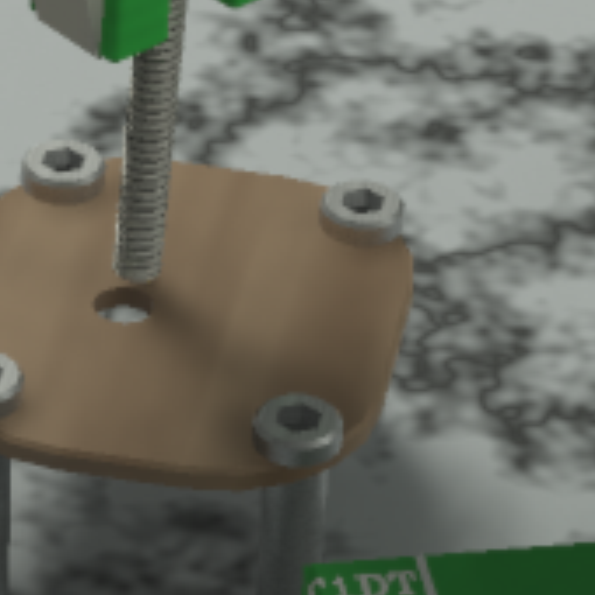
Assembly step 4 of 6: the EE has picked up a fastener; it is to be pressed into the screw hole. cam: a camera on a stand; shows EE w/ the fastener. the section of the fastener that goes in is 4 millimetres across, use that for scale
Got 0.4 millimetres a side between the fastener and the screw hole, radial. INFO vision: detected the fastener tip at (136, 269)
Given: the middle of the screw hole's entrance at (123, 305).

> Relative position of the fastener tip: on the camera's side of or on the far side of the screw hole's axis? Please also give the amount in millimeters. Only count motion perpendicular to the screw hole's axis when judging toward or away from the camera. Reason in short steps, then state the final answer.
Bottom at (136, 269), screw hole at (123, 305)
Gap along the axis ≈ 1.6 mm
Pushed straight in, it lands at (136, 285)
Its miss has a component of 19.5 px away from the camera
Scale that way ≈ 7.33 px/mm
Offset = 19.5 / 7.33 = 2.7 mm
=> Far side, 2.7 mm
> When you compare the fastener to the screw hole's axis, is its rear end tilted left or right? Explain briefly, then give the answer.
Bottom at (136, 269)
20 mm back along its center line: (157, 52)
If it were straight, that would be at (143, 58)
The difference has a component of 14.0 px right
At about 12.98 px/mm, that's 14.0 / 12.98 = 1.1 mm
Its rear end leans asin(1.1 / 20) = 3° that way, so its bottom points left
=> Right
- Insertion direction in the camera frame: [-0.06, 0.83, 0.56]
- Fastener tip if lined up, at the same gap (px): (124, 289)
